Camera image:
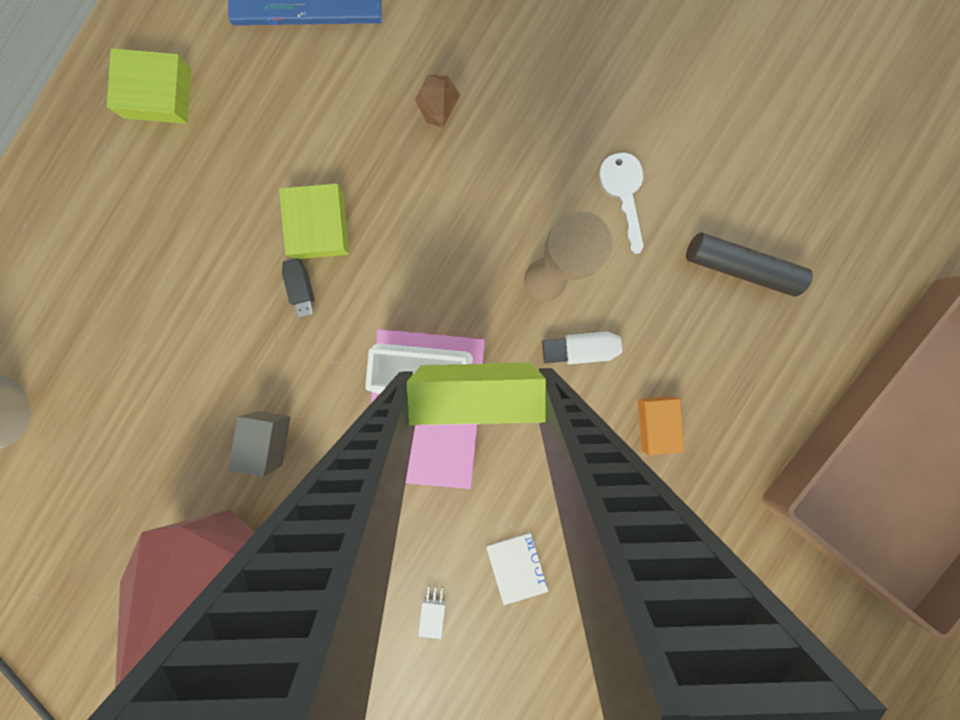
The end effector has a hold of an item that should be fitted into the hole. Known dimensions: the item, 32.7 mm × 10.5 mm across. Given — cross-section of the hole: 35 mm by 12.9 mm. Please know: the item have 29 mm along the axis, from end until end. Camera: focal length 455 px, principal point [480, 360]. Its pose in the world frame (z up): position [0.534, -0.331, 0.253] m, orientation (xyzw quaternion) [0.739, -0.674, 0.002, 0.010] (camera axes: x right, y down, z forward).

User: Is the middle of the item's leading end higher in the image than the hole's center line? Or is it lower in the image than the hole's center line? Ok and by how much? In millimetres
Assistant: 0.4 mm lower

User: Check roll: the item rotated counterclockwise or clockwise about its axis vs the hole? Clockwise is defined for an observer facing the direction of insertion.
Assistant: counterclockwise

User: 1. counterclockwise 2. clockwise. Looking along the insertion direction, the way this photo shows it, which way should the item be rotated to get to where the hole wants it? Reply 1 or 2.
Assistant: 2

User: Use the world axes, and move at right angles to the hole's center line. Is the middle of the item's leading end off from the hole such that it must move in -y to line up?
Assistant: no

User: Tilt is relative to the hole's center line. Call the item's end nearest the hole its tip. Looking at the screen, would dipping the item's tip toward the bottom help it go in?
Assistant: Yes

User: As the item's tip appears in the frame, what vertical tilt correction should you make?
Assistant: Tip tilted down

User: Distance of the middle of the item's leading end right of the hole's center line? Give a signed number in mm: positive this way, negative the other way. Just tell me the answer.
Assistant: 23.3

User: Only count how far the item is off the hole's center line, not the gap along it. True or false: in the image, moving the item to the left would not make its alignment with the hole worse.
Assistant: True

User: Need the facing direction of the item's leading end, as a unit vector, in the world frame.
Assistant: [0.12, 0.01, -0.99]

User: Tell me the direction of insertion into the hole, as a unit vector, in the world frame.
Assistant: [0.00, 0.00, -1.00]

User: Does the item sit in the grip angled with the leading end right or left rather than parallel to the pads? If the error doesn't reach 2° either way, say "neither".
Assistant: neither

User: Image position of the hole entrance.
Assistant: [416, 373]

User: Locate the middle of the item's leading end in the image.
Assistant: [476, 380]

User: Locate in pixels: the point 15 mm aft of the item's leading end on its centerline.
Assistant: [476, 390]

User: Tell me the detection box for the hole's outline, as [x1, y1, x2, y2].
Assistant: [370, 353, 462, 393]

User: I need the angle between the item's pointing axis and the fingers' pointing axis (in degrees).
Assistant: 18

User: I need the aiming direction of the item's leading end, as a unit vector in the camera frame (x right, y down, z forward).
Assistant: [-0.01, -0.13, 0.99]

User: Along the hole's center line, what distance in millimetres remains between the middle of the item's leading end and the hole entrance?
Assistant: Hard to tell from nearly end-on: probably 34 to 53 mm. A look from the side would settle it.

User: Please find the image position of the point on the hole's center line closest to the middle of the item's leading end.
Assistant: [398, 379]

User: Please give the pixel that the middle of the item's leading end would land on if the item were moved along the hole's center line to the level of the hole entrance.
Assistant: [475, 374]

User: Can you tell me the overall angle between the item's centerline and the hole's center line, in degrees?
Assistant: 7
